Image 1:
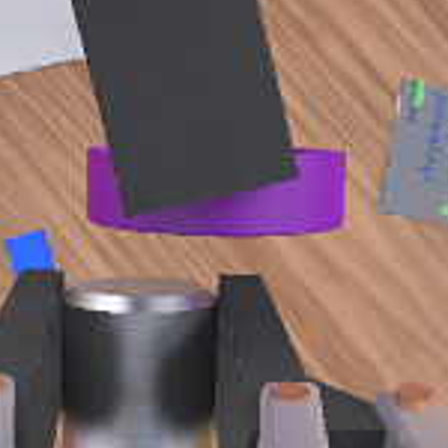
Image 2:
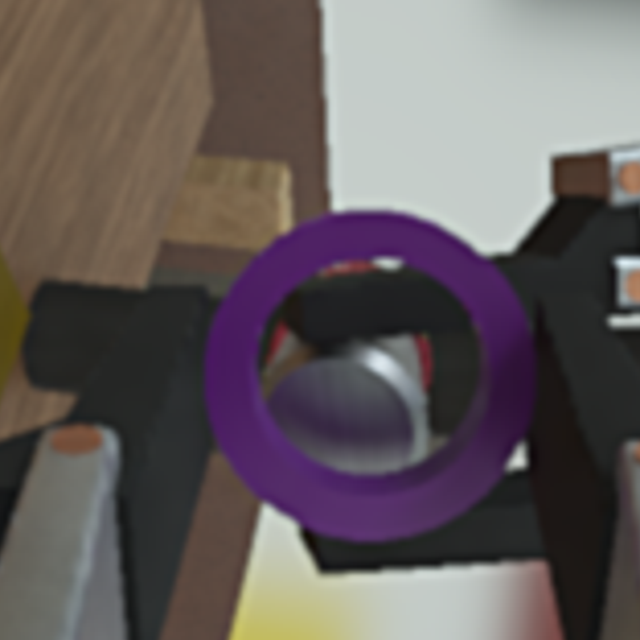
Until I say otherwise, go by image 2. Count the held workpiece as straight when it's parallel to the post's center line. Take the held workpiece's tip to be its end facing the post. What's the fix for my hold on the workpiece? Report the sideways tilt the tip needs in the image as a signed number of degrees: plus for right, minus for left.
2°
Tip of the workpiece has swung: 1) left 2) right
1
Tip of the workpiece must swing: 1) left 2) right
2
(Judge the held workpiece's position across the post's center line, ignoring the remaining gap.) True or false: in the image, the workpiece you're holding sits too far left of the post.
False
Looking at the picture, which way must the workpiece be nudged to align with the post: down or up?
Down
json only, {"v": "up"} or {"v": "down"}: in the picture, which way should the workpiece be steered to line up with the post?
{"v": "down"}
